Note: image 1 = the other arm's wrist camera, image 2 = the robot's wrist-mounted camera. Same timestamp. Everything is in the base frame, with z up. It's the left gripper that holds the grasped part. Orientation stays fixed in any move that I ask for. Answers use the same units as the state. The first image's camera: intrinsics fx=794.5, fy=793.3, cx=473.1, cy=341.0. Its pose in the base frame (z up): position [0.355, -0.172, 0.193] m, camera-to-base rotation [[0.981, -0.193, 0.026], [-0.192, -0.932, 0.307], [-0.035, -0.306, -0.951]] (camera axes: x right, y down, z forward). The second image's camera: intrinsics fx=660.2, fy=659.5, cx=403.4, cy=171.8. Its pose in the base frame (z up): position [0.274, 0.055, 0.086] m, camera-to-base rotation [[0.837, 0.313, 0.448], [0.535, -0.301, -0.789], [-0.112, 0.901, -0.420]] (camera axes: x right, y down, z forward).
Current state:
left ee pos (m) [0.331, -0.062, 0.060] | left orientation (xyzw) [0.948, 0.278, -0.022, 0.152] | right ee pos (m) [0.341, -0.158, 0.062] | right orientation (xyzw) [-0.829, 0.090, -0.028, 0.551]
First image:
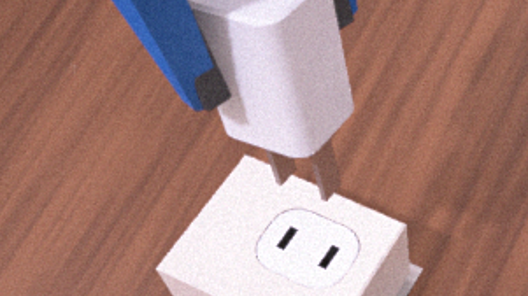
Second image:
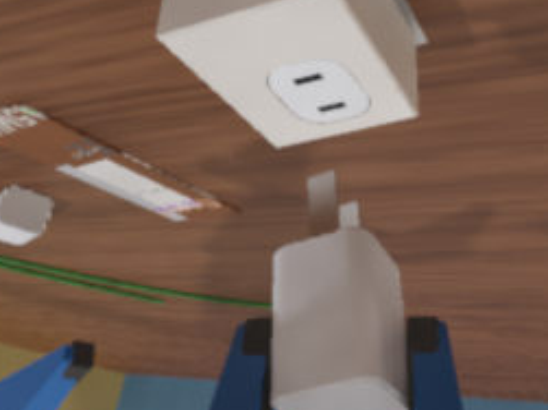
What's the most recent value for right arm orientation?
[-0.829, 0.090, -0.028, 0.551]
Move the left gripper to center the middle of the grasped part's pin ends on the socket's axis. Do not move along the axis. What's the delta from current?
[-0.004, 0.000, 0.000]
